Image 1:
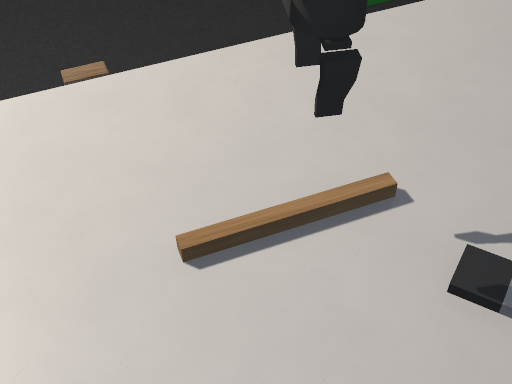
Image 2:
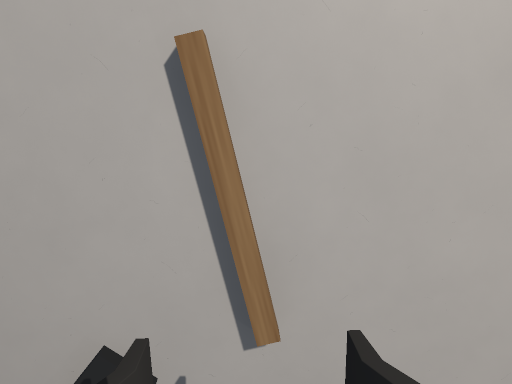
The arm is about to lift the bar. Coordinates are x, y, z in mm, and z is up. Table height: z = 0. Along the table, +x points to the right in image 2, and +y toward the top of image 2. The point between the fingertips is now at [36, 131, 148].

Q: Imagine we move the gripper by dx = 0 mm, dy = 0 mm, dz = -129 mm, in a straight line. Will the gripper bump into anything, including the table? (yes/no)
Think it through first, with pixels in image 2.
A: Path of the gripper's tip: [249, 361] to [246, 234]
Height above the table: 148 mm to 19 mm
Nothing is in the way.
Answer: no
